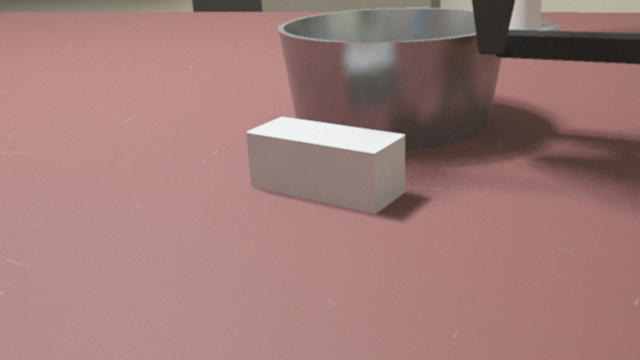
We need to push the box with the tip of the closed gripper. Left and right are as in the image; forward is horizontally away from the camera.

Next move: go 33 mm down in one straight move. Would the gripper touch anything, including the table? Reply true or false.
true
